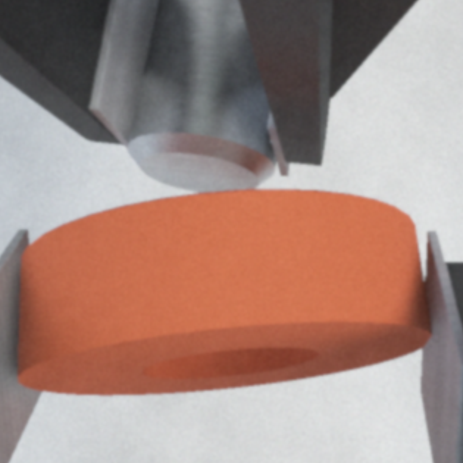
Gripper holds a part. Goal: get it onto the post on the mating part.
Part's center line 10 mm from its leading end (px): (229, 328)
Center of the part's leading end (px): (223, 251)
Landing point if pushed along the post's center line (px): (235, 179)
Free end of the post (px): (199, 174)
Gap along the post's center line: 10.0 mm
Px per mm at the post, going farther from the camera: 2.3
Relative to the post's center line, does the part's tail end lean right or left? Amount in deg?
Right, 13°
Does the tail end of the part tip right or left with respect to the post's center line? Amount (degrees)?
Right, 13°
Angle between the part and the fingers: 48°
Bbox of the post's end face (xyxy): [139, 153, 258, 194]
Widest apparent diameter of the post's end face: 121 px
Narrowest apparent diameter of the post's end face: 37 px
